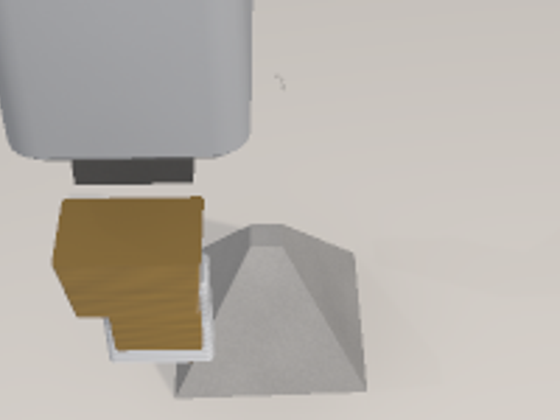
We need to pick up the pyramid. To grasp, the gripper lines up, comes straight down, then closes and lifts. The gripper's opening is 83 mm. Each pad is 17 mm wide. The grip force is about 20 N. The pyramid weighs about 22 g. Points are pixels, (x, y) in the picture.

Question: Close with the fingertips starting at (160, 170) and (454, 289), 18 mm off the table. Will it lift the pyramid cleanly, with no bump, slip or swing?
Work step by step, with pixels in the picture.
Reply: Way in: clear.
The fingers overlap it by 8 mm from their tips.
They meet a corner or a slope.
That's too steep for friction to hold.
Answer: No
